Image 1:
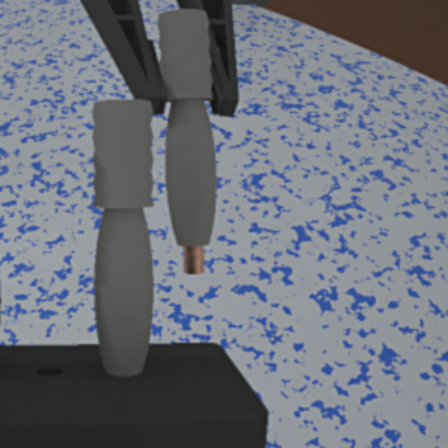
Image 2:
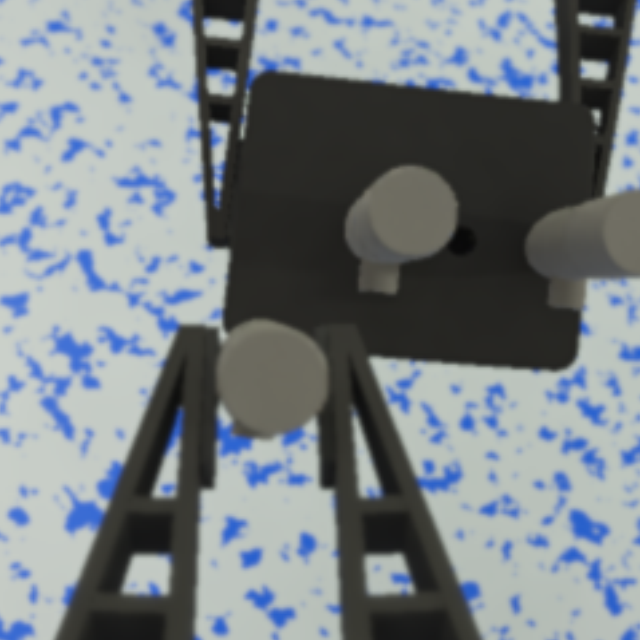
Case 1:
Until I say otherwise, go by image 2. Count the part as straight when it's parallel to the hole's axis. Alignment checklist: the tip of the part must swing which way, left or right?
right
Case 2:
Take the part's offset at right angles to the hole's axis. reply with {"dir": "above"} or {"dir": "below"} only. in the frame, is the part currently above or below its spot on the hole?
{"dir": "below"}
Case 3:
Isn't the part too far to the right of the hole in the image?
No
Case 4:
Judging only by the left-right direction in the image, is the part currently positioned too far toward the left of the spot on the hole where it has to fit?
Yes
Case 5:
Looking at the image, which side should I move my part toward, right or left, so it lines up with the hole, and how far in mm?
Right, 25.9 mm
